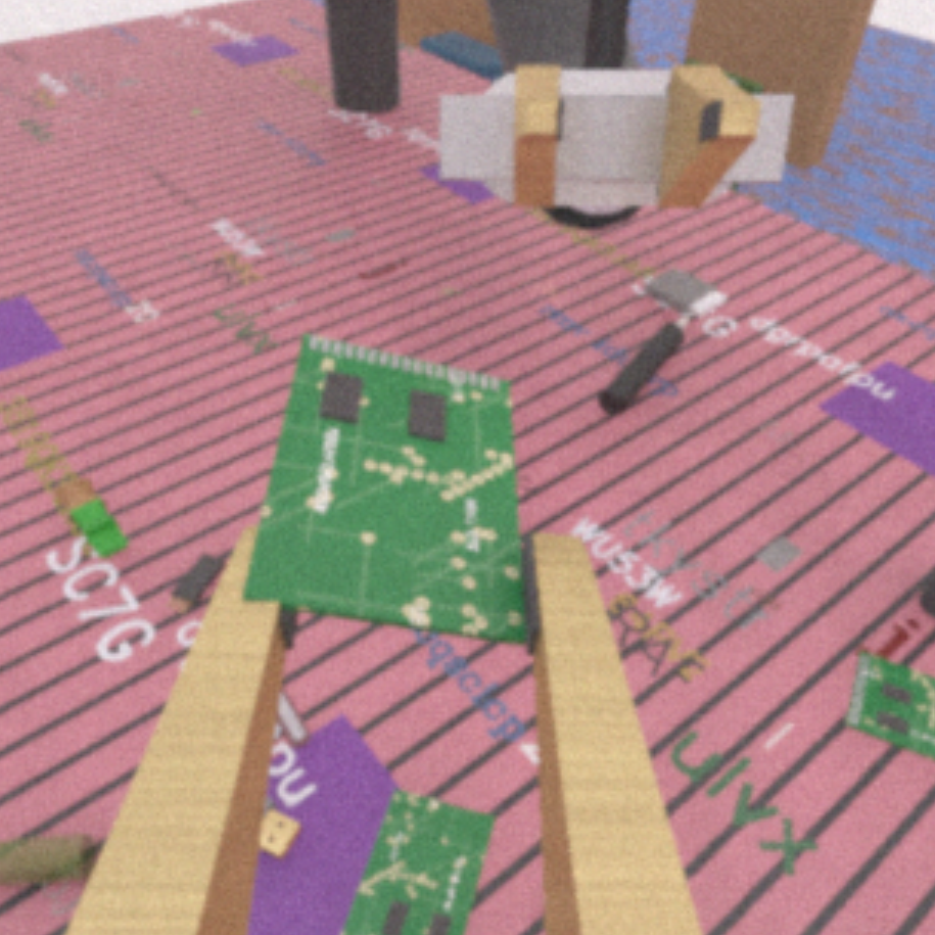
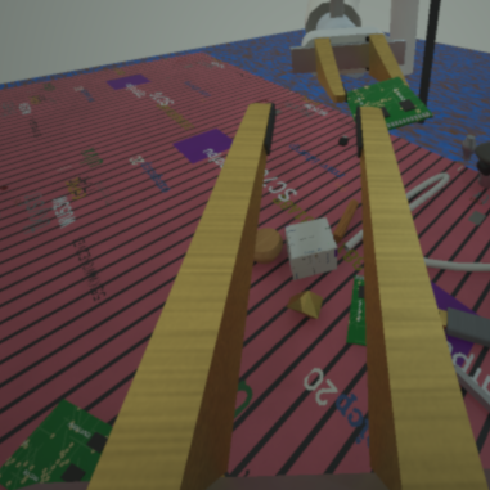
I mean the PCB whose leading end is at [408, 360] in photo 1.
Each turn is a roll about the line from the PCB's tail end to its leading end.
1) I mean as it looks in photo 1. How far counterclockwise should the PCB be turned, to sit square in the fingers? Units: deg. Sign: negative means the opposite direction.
12
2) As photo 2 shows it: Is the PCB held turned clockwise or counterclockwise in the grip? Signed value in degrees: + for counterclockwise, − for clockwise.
12
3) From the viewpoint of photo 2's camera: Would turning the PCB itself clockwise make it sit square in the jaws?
yes
